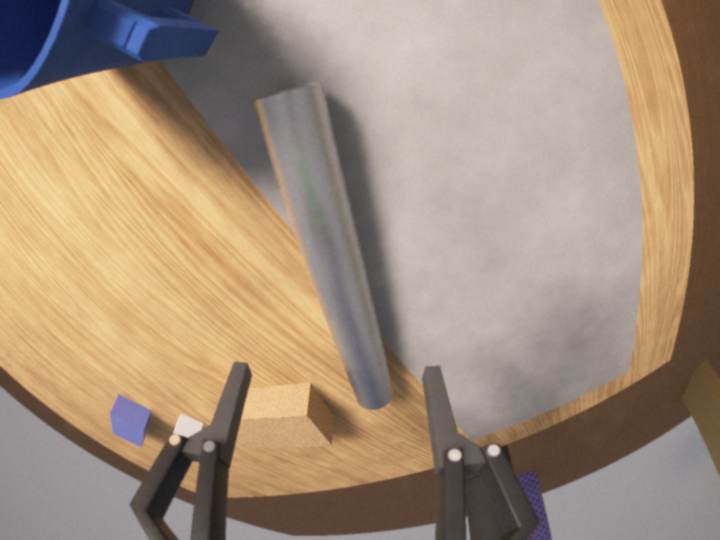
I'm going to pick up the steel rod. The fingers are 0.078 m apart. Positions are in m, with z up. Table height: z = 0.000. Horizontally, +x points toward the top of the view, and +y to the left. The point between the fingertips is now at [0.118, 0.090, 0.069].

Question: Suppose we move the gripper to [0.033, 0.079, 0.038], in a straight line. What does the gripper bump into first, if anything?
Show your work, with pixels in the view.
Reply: Path of the gripper's tip: [335, 373] to [360, 407]
Height above the table: 0.069 m to 0.038 m
Nothing is in the way.
Answer: Nothing
